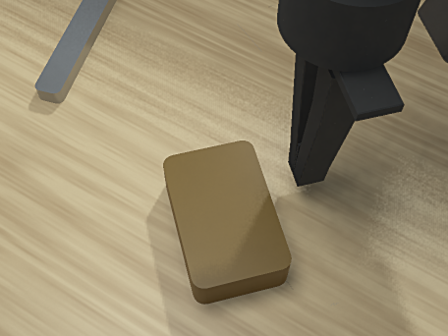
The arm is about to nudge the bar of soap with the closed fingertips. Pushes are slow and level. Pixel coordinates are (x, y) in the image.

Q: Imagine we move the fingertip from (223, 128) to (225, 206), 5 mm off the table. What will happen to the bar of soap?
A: It slides along with almost no turn.
